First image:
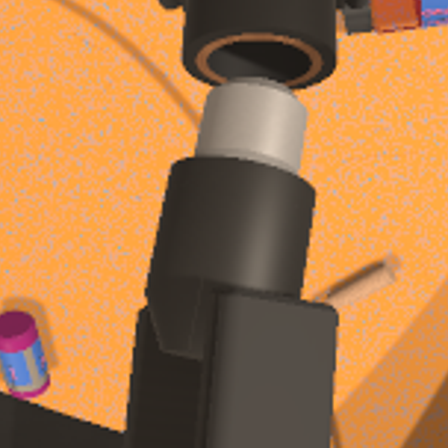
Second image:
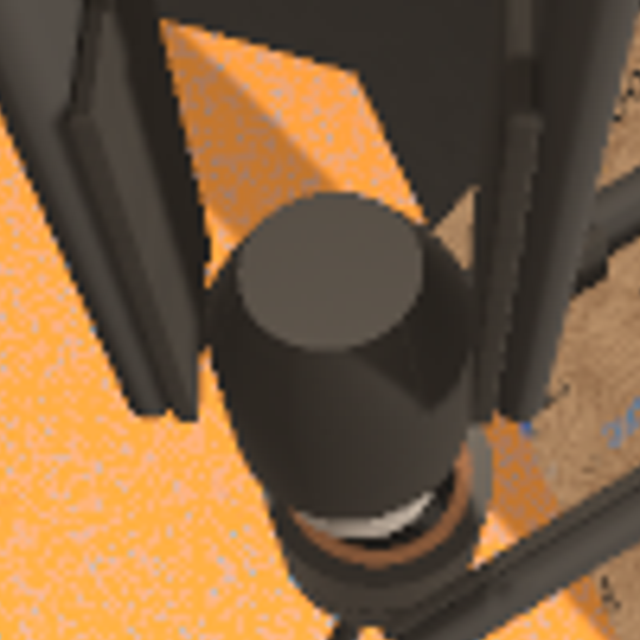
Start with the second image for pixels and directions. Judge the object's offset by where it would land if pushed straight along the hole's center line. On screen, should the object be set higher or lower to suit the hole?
higher
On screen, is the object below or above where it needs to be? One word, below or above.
below
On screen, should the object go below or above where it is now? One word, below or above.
above
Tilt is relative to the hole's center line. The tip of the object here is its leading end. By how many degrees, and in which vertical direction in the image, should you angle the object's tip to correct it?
8° up
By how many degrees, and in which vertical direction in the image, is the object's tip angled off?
8° down
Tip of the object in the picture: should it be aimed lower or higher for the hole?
higher
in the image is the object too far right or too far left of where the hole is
too far left
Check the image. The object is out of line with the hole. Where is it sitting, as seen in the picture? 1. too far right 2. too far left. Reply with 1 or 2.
2
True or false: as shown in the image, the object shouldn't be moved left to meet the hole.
True
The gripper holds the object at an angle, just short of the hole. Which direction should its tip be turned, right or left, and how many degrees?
Left, 2 degrees
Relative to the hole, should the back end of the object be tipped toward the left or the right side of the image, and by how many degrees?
Toward the right side, 2 degrees
